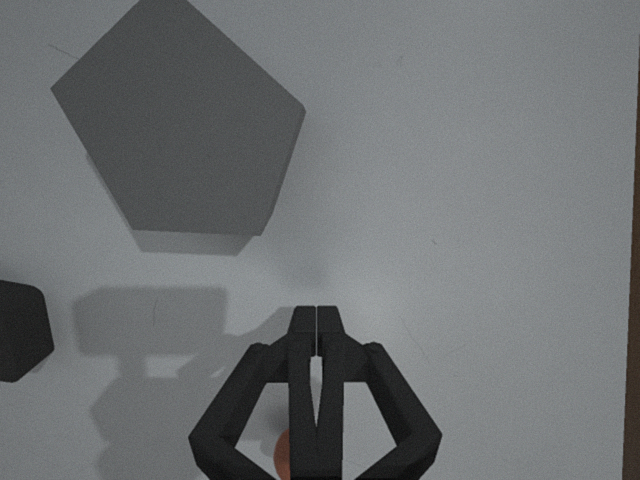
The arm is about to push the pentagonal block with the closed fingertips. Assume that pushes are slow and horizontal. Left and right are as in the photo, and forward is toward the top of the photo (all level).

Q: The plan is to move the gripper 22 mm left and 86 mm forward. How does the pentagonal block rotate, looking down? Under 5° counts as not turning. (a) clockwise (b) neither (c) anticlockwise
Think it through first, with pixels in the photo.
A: The push goes from (316, 317) to (254, 128).
In the photo, it goes mostly up.
The center of mass is at (202, 139).
The push's line passes right of the center of mass.
Pushing up, right of the center of mass, turns it counterclockwise.
Answer: c
